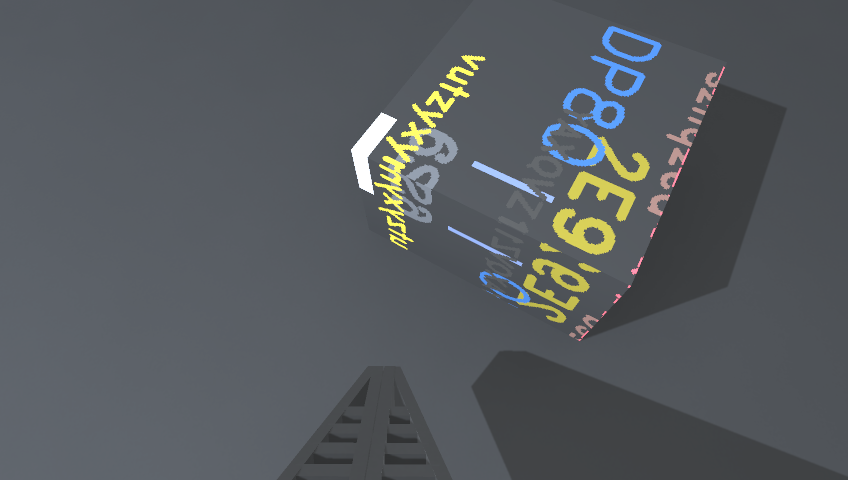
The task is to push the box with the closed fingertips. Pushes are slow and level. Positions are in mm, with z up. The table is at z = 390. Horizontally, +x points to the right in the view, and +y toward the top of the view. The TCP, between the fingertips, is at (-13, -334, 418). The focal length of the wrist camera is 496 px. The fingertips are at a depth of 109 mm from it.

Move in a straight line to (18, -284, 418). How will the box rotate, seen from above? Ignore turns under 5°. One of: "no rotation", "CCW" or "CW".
no rotation
